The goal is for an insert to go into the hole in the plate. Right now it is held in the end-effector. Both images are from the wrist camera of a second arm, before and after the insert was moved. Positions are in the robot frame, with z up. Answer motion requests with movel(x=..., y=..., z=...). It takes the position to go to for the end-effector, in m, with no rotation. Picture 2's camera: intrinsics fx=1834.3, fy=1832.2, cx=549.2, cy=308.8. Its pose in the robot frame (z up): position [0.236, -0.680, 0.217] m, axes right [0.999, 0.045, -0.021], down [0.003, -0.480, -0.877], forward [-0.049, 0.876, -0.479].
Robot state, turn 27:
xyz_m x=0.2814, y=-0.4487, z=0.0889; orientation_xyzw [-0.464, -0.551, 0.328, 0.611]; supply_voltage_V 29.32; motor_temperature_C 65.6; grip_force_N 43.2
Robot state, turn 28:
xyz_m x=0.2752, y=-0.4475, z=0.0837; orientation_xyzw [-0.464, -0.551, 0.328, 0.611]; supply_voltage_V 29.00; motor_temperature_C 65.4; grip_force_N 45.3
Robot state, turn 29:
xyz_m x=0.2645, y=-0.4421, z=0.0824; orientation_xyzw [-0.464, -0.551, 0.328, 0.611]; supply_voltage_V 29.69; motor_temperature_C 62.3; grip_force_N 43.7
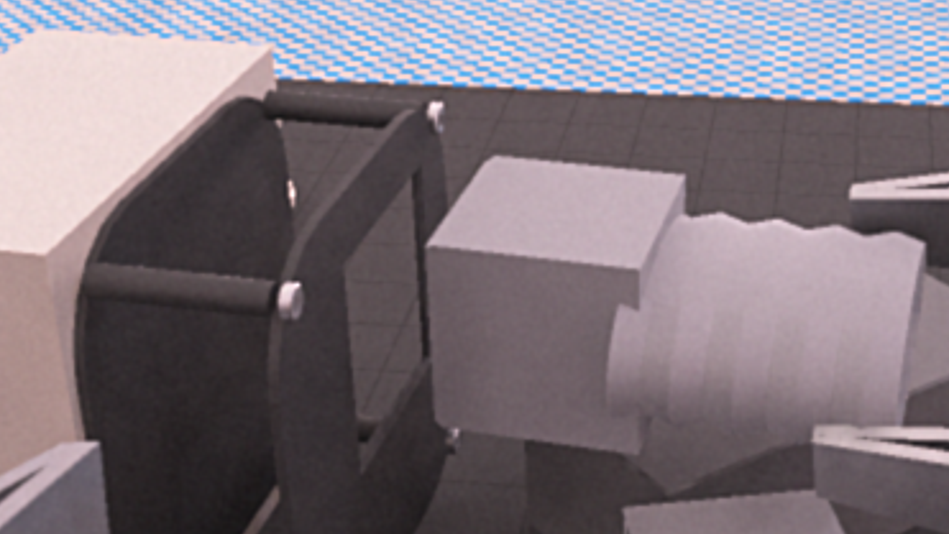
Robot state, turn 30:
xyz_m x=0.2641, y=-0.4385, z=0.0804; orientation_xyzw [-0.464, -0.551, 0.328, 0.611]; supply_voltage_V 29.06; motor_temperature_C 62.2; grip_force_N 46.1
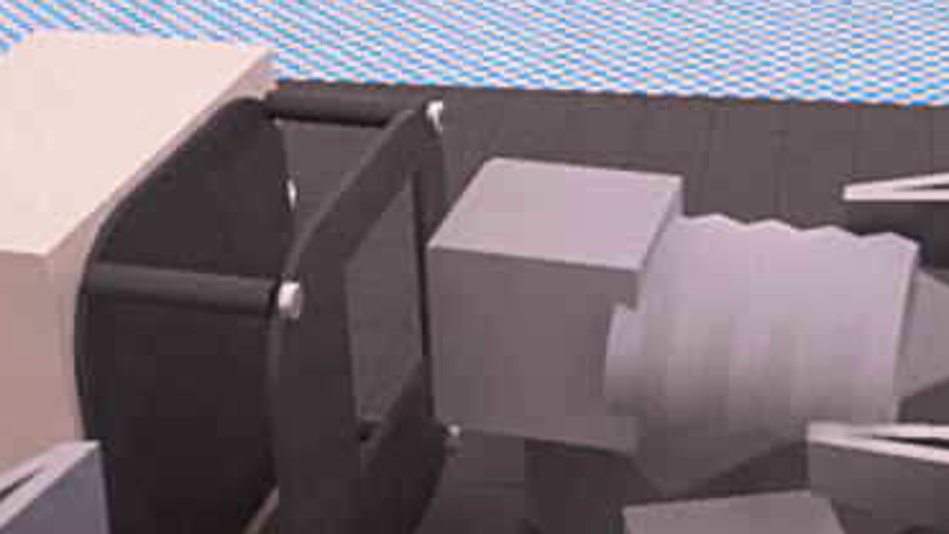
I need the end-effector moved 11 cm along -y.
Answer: movel(x=0.2641, y=-0.5485, z=0.0804)
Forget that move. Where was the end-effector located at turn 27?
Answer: x=0.2814, y=-0.4487, z=0.0889
